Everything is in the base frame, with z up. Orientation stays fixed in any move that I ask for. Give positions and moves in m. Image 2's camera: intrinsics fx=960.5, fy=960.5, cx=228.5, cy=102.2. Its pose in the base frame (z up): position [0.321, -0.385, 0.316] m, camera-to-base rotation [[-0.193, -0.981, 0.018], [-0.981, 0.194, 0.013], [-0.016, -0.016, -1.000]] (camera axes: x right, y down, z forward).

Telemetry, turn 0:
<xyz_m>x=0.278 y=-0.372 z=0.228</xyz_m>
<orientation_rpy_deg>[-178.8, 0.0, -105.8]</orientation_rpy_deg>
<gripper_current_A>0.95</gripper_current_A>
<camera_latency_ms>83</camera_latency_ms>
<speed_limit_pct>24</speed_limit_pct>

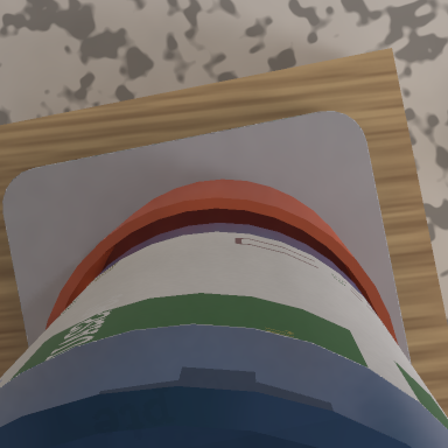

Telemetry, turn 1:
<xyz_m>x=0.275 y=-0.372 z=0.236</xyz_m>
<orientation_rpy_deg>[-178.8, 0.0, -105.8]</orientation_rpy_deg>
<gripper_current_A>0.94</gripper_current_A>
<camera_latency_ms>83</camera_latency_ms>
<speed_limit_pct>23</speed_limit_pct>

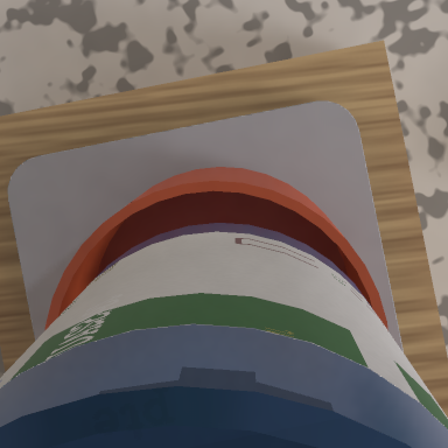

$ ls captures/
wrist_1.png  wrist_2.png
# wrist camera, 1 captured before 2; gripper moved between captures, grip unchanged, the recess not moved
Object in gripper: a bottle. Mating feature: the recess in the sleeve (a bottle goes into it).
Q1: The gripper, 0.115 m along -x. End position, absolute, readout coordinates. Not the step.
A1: x=0.160 y=-0.372 z=0.236
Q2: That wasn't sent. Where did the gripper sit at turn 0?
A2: x=0.278 y=-0.372 z=0.228
